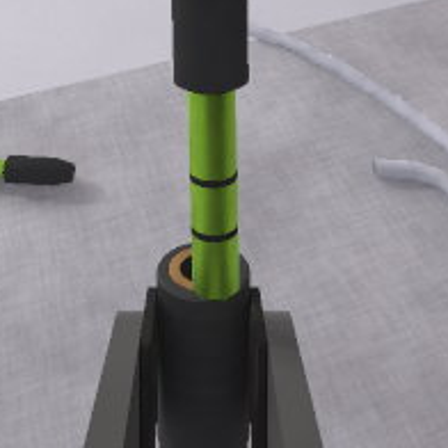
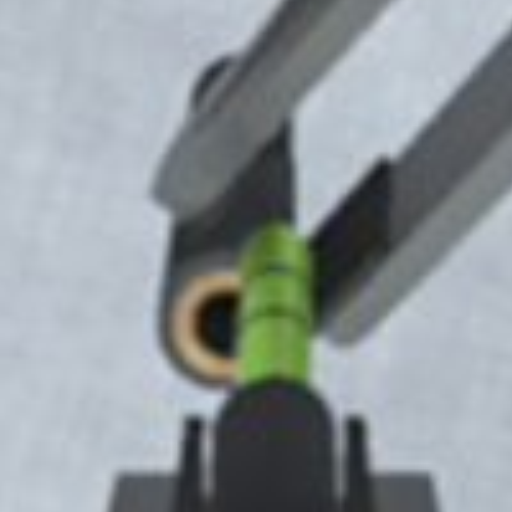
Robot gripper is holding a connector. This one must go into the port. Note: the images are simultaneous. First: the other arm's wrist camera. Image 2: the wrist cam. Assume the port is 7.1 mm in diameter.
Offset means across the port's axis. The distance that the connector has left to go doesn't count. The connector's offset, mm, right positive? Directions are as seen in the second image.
4.4 mm
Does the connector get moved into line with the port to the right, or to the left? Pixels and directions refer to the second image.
left
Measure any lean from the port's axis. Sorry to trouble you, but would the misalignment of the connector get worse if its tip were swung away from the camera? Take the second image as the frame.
No
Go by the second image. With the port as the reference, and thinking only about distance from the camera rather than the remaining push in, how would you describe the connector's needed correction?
Further from the camera
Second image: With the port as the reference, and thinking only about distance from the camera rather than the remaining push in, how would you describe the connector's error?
Closer to the camera than the target
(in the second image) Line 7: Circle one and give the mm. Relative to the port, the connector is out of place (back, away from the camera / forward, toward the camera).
Forward, toward the camera, 8.6 mm
